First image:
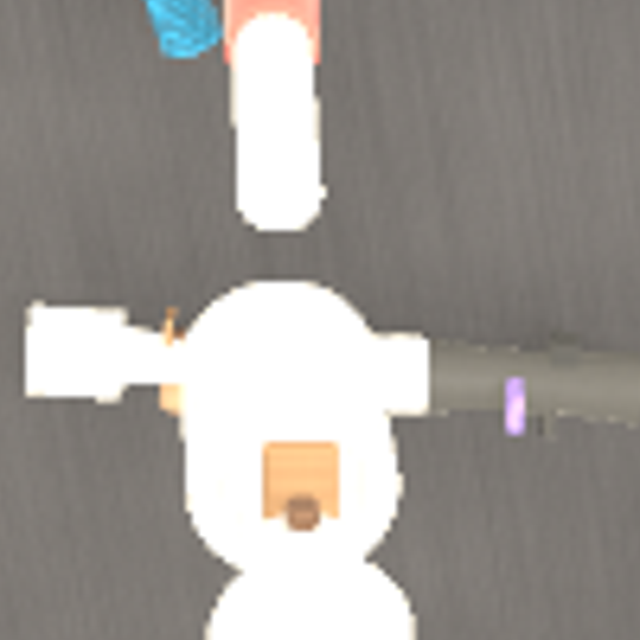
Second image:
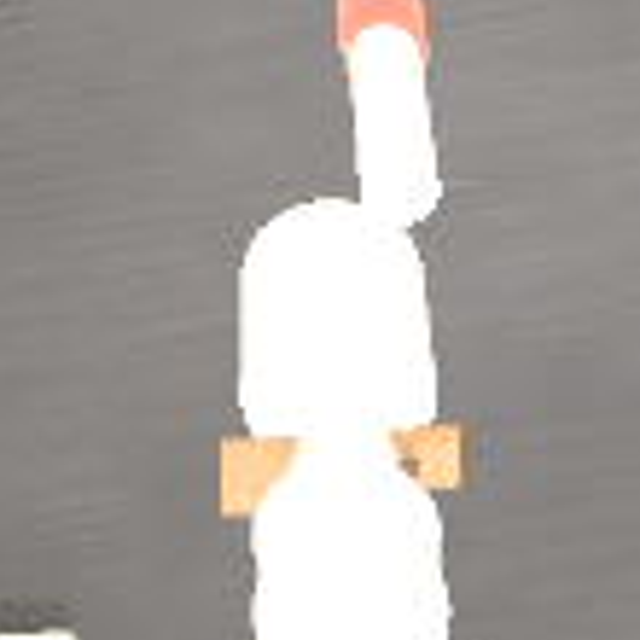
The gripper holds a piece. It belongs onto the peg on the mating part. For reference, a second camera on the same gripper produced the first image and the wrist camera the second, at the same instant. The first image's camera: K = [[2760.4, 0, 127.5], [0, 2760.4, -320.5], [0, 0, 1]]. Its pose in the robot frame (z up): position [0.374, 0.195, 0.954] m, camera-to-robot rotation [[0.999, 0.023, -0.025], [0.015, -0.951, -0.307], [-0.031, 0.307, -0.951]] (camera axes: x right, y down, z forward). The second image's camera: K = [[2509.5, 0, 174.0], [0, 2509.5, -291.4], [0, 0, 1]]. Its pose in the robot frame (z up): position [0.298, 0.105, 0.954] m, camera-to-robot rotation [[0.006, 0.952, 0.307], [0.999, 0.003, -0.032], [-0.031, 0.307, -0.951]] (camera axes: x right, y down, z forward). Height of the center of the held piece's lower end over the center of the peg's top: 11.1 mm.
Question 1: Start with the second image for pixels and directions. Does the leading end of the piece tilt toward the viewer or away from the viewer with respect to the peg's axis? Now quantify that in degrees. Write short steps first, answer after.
If it were straight, the piece would be seen about 31° from end-on
It's seen about 33° from end-on
Its tail end leans 33 - 31 = 2° away from the viewer, so its leading end points toward the viewer
Answer: Toward, 2°
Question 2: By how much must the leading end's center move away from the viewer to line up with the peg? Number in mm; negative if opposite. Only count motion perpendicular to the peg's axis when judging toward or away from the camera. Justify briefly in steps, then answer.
The second image: leading end at (331,276), peg at (399,190)
The first image: leading end at (278,364), peg at (279,193)
Let g be the gap along the axis, d the offset away from the second image's camera, and s the offset to the right in the second image
s ≈ -4.7 mm
In the second image it looks 4.8 mm out along the axis: 0.48 g + 0.88 d + 0.03 s = 4.8
In the first image it looks -0.5 mm across the axis (right is positive): 1.0 d - 0.02 s = -0.5
Solving: g = 11.4 mm, d = -0.6 mm
Answer: 0.6
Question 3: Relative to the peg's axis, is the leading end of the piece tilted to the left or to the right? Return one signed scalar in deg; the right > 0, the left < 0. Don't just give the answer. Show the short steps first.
Leading end at (331,276)
20 mm back along its center line: (343,483)
If it were straight, that would be at (342,469)
The difference has a component of 0.1 px to the left
At about 18.52 px/mm, that's 0.1 / 18.52 = 0.0 mm
Its tail end leans asin(0.0 / 20) = 0° that way
Answer: 0
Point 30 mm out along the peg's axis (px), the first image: (291,487)
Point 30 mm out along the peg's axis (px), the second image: (429,460)
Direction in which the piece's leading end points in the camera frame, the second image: [0.03, -0.35, 0.94]
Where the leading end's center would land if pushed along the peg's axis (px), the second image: (327,187)
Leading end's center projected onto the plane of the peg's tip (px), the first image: (274,264)
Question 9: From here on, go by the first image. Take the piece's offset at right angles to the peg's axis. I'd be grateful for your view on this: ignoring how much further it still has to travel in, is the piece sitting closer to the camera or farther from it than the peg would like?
farther
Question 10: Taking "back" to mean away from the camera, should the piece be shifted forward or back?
forward
